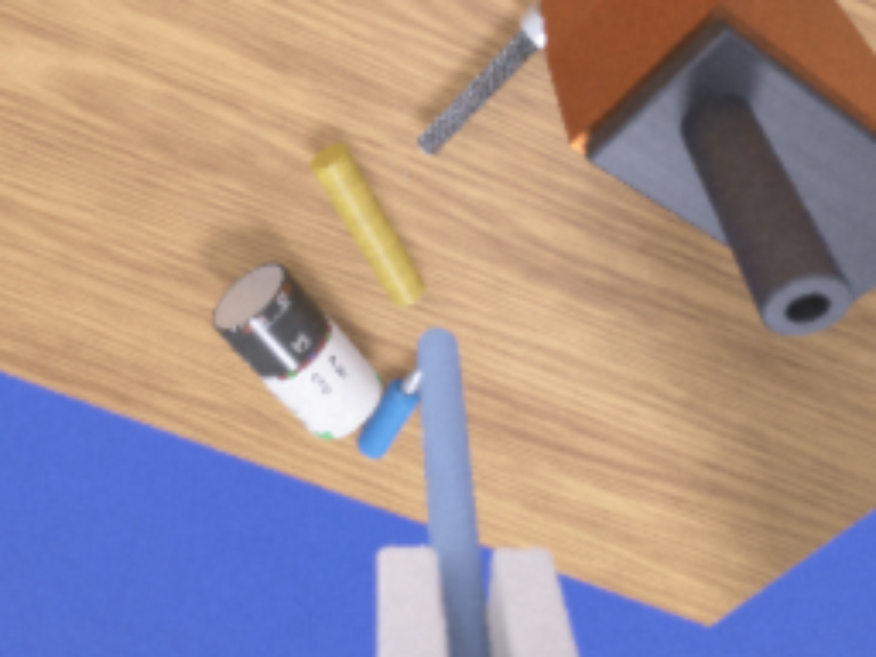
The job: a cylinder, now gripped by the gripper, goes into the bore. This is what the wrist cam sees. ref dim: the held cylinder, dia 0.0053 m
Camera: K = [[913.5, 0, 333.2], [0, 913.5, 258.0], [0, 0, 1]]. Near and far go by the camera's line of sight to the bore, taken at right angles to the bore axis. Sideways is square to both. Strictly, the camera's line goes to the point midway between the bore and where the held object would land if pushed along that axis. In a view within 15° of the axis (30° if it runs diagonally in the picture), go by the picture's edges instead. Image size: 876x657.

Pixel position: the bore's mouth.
(807, 308)

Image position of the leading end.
(436, 333)

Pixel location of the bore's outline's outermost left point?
(784, 313)

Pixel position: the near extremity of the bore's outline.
(806, 294)

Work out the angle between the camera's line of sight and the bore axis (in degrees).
52°

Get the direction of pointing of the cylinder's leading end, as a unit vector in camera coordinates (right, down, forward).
[0.02, -0.68, 0.73]

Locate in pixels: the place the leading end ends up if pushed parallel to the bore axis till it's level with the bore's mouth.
(434, 308)

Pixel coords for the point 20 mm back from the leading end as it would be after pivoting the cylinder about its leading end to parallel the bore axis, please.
(447, 462)

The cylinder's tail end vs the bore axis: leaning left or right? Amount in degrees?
0°
